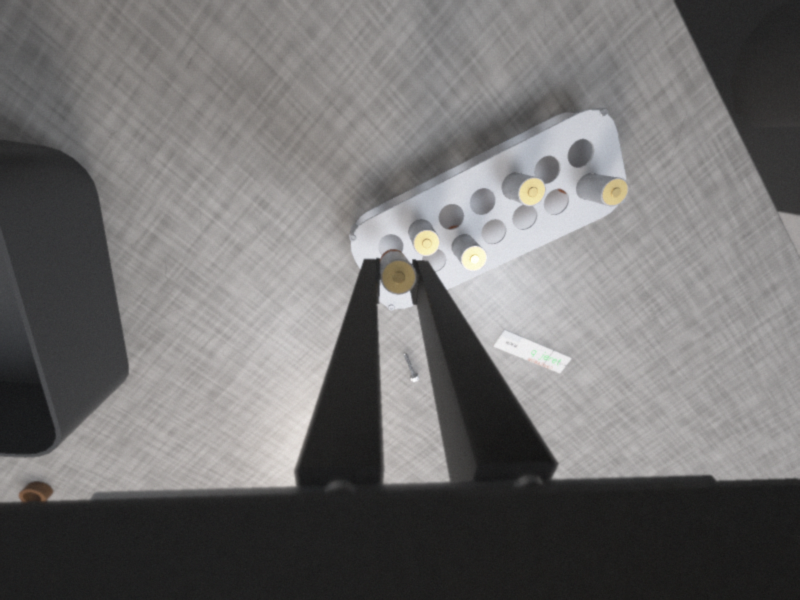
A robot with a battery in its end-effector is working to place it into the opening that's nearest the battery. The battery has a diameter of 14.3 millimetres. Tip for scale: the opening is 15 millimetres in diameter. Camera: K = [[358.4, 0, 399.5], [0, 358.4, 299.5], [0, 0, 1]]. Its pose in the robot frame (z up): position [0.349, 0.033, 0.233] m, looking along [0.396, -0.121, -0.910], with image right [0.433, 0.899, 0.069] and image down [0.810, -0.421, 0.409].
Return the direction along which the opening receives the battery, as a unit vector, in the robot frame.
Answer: [0.00, 0.00, -1.00]
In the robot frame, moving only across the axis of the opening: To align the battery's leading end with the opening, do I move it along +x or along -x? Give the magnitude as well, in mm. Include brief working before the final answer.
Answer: Move right ≈ 0.3 mm, along [0.29, 0.96, 0.00]
Move to the far side ≈ -1.6 mm, along [0.96, -0.29, 0.00]
x: 0.3 × 0.29 + -1.6 × 0.96 = -1.4 mm
Answer: -x, 1.4 mm
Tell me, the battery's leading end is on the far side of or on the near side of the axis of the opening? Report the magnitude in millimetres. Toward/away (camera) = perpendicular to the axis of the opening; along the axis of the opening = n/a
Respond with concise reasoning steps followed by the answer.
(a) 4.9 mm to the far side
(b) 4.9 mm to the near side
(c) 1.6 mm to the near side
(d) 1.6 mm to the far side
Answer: Leading end at [393, 262], opening at [391, 246]
Gap along the axis ≈ 24.6 mm
Pushed straight in, it lands at [391, 249]
Its miss has a component of 2.6 px to the far side
Scale that way ≈ 1.65 px/mm
Offset = 2.6 / 1.65 = 1.6 mm
Answer: d
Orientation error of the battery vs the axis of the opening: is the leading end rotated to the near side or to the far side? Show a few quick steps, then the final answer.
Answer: Leading end at [393, 262]
50 mm back along its center line: [398, 277]
If it were straight, that would be at [399, 301]
The difference has a component of 22.9 px to the near side
At about 2.32 px/mm, that's 22.9 / 2.32 = 9.9 mm
Its back end leans asin(9.9 / 50) = 11° that way, so its leading end points to the far side
Answer: far side
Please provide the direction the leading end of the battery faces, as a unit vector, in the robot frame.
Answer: [0.18, -0.08, -0.98]
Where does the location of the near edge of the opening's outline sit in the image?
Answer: [388, 234]
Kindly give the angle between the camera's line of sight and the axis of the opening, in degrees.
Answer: 16°
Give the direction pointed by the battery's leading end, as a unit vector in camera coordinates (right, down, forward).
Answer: [-0.06, -0.22, 0.97]
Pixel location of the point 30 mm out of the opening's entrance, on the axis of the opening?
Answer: [393, 262]
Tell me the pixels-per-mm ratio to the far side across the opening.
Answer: 1.7
